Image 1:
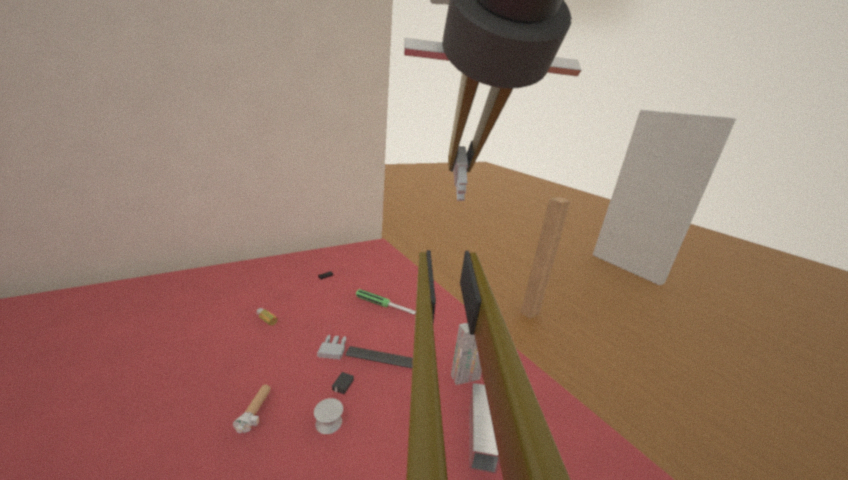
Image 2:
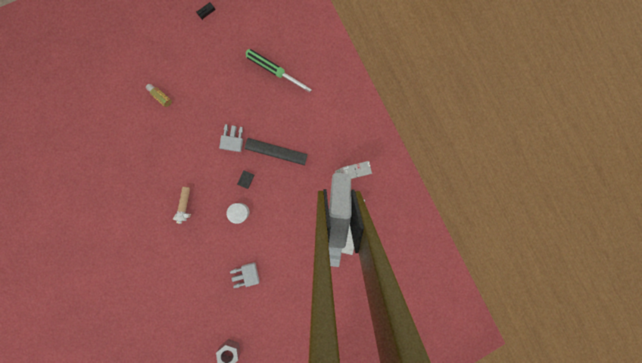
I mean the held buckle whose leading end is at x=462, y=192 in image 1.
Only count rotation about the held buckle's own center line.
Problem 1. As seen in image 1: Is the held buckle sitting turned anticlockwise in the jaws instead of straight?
Yes
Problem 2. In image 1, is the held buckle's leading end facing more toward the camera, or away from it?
Toward
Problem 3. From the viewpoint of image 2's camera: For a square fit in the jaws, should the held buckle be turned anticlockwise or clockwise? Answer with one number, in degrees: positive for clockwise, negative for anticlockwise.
-8
